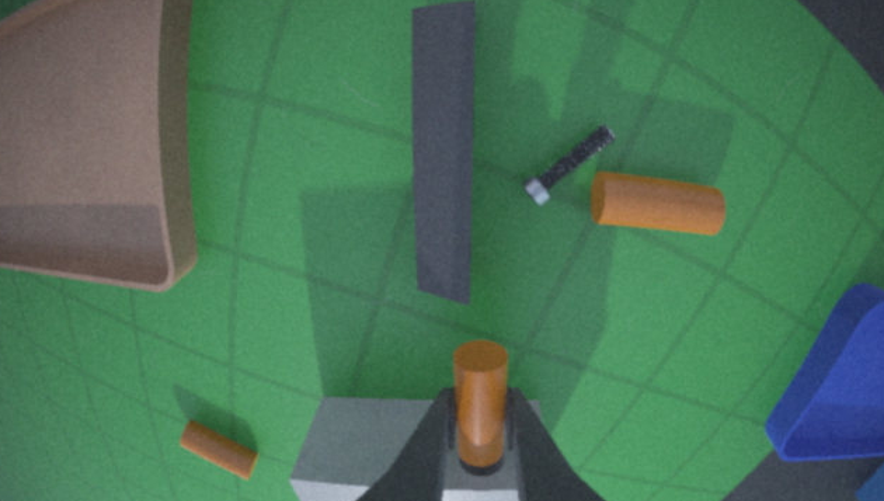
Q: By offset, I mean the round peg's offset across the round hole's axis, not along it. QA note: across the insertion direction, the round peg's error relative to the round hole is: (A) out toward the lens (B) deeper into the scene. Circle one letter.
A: B
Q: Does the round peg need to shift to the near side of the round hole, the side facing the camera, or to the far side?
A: near
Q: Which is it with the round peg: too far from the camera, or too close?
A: Too far from the camera, 1.3 mm.
